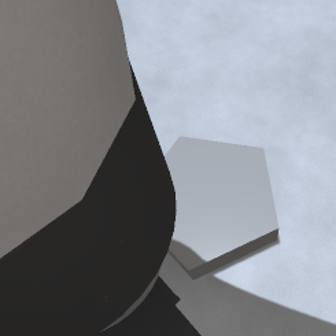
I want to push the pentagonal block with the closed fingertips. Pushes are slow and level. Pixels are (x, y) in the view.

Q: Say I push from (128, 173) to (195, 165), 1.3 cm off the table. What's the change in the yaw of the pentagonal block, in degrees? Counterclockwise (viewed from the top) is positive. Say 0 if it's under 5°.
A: -26
